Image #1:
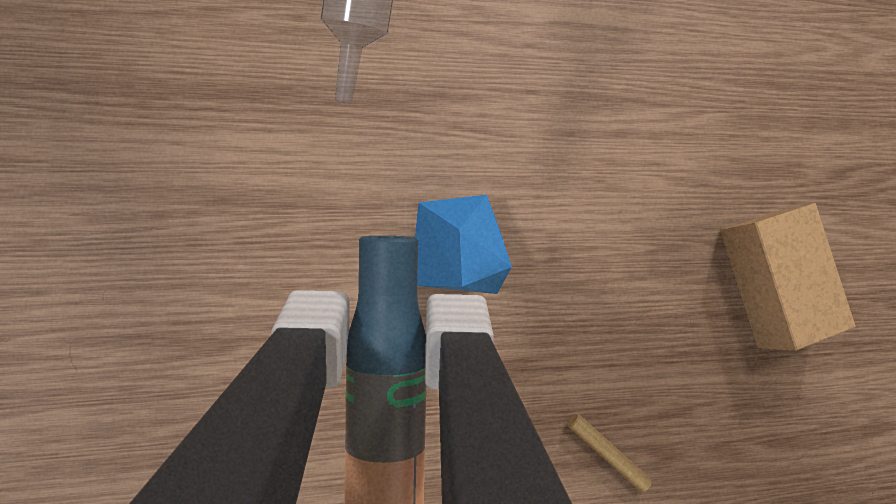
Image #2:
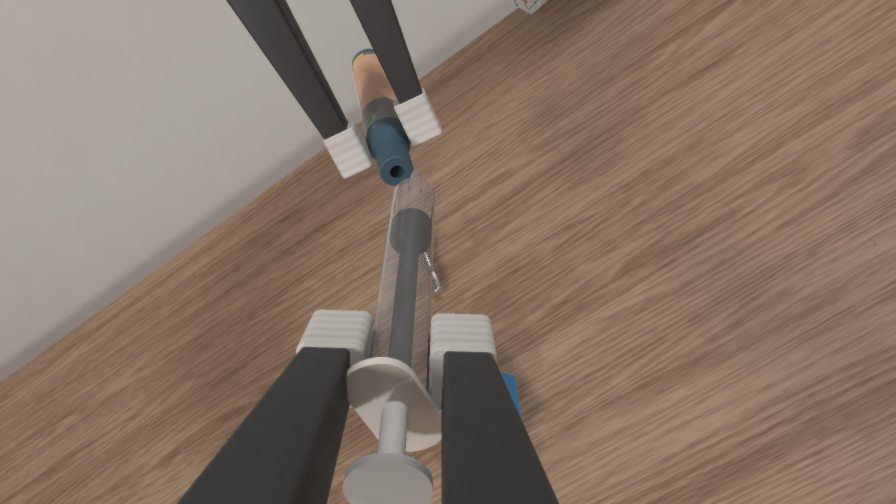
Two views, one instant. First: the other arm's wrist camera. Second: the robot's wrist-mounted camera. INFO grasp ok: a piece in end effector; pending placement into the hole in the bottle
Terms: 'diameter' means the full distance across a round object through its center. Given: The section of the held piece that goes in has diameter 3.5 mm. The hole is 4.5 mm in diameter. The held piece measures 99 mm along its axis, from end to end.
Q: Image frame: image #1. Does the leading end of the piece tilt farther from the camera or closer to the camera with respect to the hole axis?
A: farther

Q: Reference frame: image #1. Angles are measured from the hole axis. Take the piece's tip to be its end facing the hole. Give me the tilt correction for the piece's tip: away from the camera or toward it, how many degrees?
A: Toward the camera, 9°

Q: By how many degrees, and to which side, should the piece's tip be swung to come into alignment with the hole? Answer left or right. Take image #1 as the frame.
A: 8 degrees, right

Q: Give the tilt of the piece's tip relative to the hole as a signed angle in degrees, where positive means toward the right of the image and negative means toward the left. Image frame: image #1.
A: -8°

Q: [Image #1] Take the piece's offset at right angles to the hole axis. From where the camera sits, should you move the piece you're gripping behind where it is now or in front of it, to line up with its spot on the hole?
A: Behind

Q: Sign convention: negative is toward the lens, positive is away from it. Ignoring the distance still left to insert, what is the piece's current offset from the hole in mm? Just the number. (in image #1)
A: -9
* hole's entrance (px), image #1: x=388, y=237
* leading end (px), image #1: x=343, y=102
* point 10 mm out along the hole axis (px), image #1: x=389, y=182
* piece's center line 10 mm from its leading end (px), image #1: x=352, y=39
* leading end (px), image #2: x=416, y=174
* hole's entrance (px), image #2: x=396, y=171
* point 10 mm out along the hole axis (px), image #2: x=401, y=188
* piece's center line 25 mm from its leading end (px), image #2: x=412, y=222
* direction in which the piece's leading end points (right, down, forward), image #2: [0.00, -0.56, 0.83]
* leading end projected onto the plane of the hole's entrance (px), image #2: x=404, y=136
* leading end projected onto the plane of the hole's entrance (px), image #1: x=341, y=240

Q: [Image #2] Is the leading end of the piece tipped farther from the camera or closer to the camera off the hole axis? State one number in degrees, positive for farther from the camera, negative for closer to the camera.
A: 6

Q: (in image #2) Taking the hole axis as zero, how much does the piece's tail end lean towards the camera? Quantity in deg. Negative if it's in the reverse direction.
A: 6
